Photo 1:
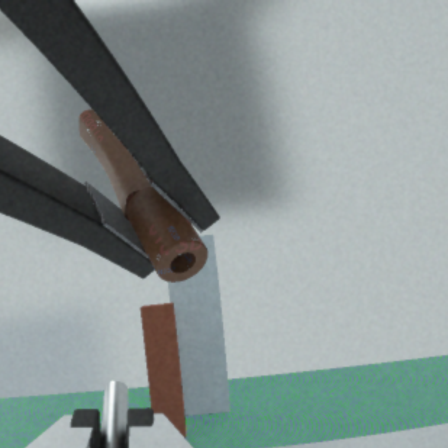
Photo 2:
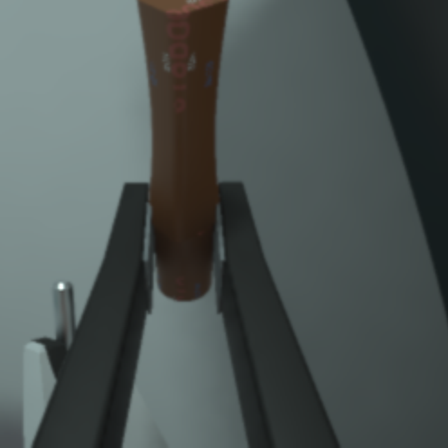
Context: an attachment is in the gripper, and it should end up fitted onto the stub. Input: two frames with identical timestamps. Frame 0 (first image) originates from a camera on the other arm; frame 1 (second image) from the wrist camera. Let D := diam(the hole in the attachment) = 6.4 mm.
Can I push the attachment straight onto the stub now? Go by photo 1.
No. Swing the attachment's tail end 17° right and 25° away from the camera, pivoting on its leading end. Shift the attachment 17.6 mm left and 29.8 mm away from the camera. Then push it straight on.
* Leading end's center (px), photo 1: [183, 263]
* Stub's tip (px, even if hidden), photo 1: [116, 388]
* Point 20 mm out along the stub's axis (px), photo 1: [118, 347]
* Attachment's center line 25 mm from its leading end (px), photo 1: [145, 199]
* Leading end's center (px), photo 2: [184, 281]
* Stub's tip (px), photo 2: [61, 281]
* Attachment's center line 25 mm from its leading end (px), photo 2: [184, 204]
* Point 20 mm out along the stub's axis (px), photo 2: [57, 209]
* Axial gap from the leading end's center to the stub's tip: 5.2 mm
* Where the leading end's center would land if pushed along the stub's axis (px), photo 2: [185, 301]
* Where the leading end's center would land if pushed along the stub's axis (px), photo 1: [185, 271]
